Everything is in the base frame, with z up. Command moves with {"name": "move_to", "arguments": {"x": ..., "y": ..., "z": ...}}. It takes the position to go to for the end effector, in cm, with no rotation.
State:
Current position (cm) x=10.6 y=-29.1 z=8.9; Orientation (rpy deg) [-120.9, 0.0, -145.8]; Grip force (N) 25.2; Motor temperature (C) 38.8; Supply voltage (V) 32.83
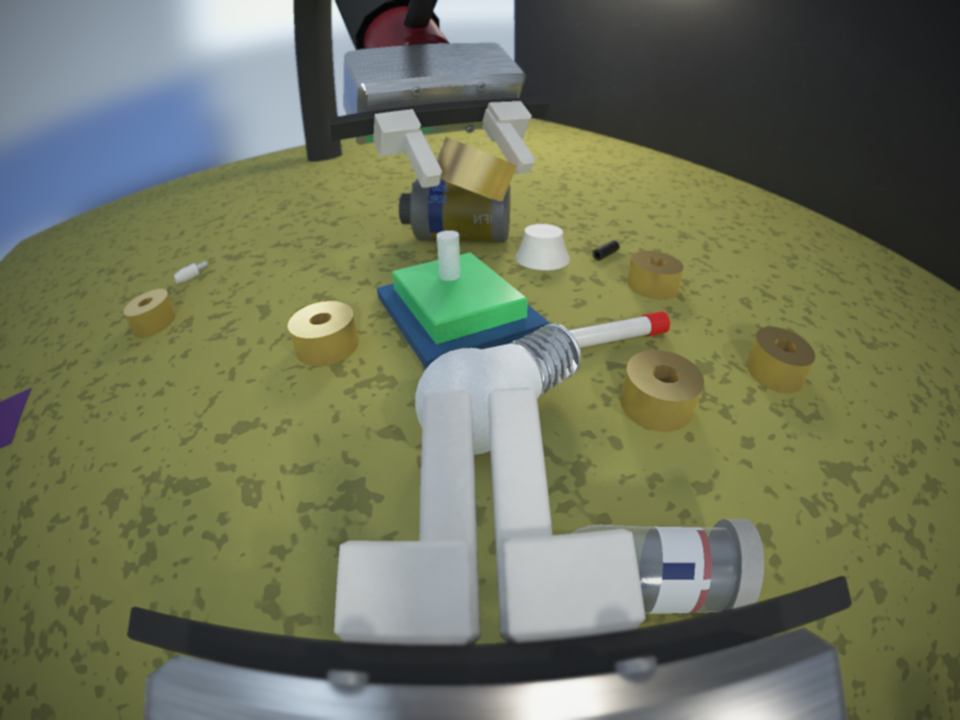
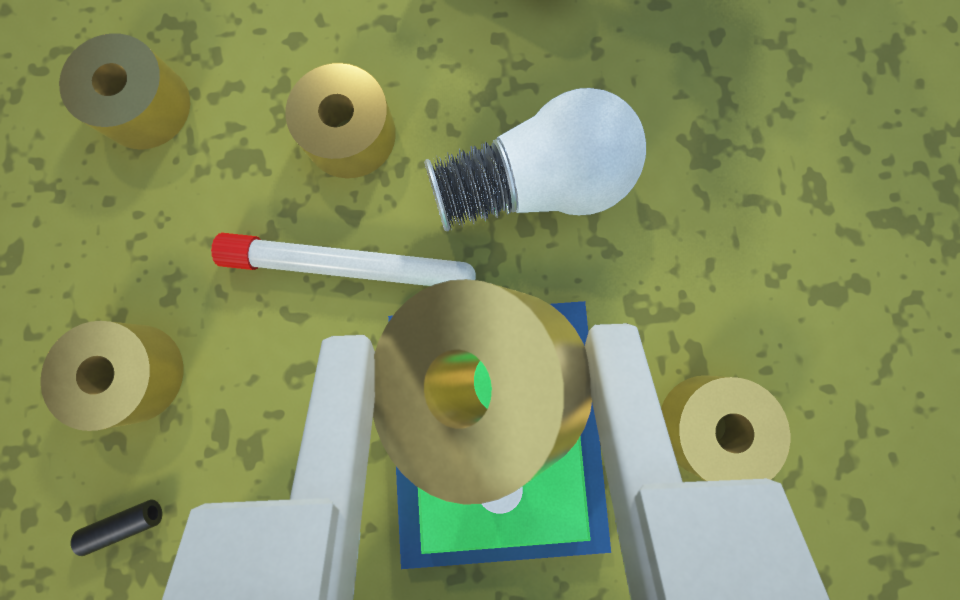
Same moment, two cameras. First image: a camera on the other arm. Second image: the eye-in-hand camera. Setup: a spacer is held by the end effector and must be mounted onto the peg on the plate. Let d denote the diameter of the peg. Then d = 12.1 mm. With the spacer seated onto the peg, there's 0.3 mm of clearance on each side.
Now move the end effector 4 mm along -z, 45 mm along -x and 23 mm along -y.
{"name": "move_to", "arguments": {"x": 6.1, "y": -31.4, "z": 8.5}}
